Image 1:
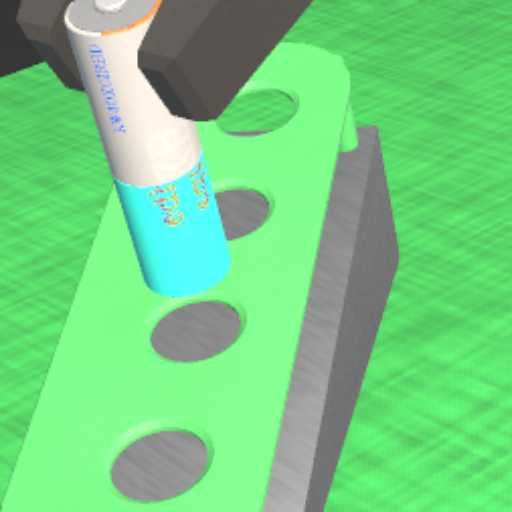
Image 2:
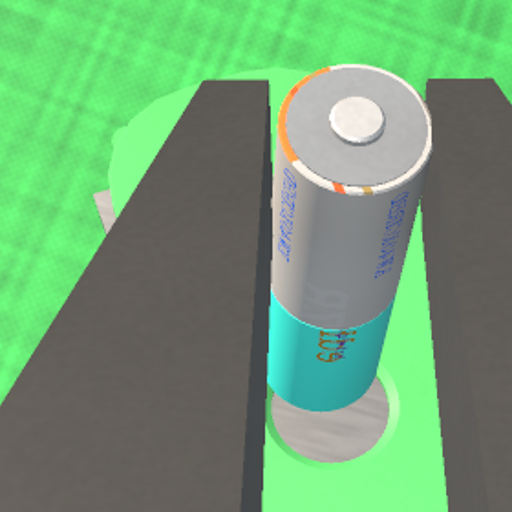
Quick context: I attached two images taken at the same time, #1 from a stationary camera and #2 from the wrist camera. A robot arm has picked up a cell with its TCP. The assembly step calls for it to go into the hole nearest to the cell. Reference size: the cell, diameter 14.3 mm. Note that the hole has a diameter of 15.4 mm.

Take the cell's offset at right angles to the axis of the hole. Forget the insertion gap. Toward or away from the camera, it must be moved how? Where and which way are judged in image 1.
Away from the camera
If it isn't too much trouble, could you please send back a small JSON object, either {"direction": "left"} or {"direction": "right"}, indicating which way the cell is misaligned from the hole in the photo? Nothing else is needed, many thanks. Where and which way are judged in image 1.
{"direction": "right"}
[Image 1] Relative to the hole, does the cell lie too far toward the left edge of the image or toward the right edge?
It lies too far toward the right edge.
